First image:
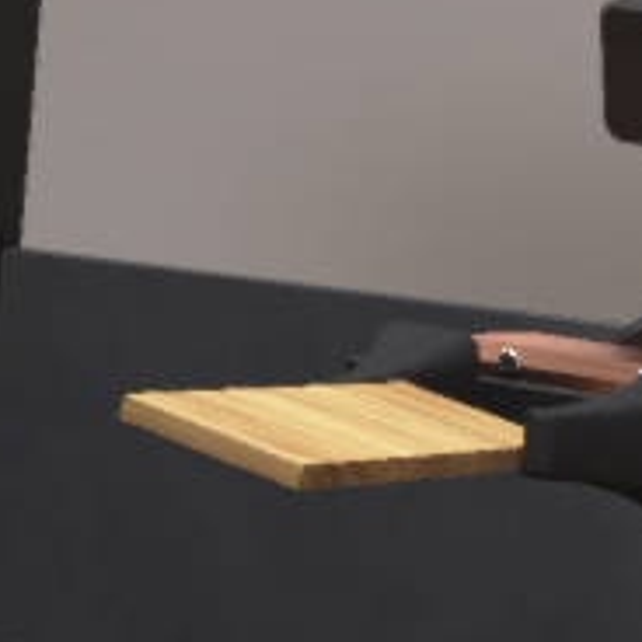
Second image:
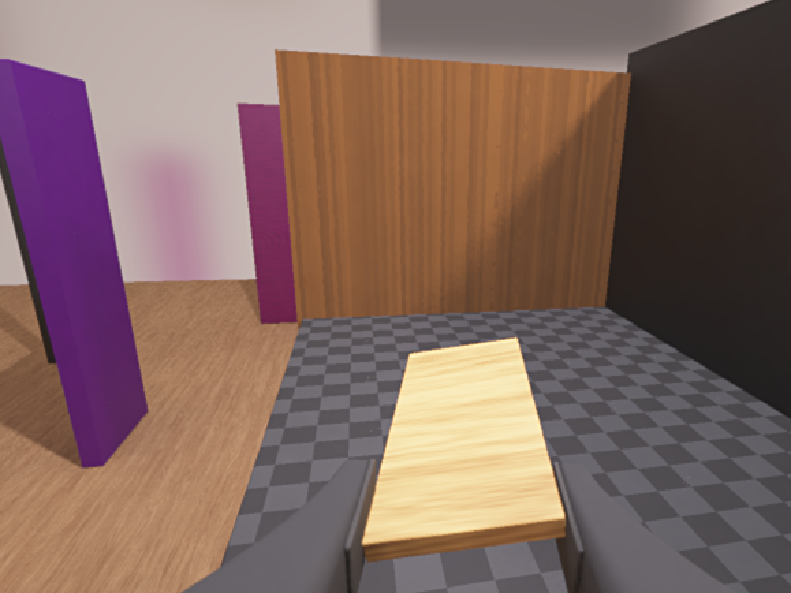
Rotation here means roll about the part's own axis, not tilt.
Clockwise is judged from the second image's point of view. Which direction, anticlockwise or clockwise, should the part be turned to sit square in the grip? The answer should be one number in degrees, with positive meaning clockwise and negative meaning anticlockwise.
10
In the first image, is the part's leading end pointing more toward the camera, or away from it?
Toward
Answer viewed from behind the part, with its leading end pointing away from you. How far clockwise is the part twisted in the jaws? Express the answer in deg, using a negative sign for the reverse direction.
-10
